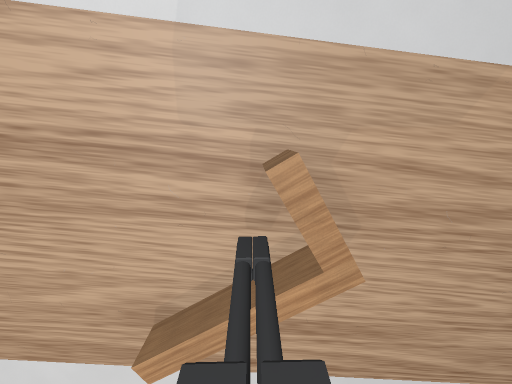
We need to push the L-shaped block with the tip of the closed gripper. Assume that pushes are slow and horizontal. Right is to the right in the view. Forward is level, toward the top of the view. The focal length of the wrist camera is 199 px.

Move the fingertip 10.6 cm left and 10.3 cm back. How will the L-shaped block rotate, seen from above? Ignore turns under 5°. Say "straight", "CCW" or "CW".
straight

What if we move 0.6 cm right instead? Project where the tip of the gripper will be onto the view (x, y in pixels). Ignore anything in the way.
(262, 246)
